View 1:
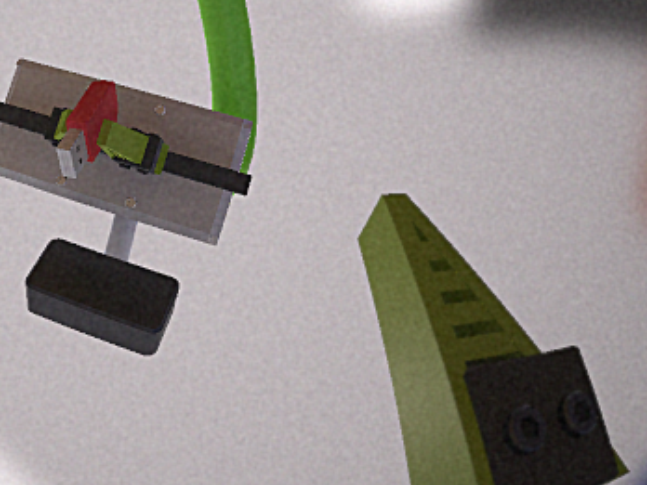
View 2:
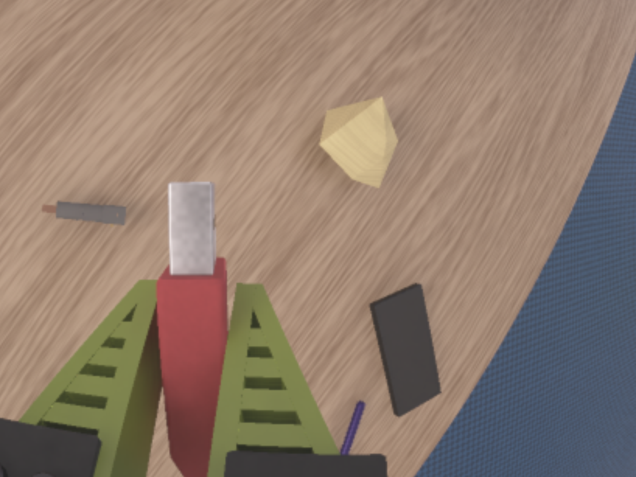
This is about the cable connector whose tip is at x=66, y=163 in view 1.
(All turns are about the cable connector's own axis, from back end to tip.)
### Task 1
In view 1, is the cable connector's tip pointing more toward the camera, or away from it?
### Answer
toward
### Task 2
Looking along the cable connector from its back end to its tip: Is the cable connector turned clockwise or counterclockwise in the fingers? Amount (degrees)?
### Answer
10° clockwise
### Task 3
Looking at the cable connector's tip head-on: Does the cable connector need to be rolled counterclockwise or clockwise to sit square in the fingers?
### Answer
clockwise
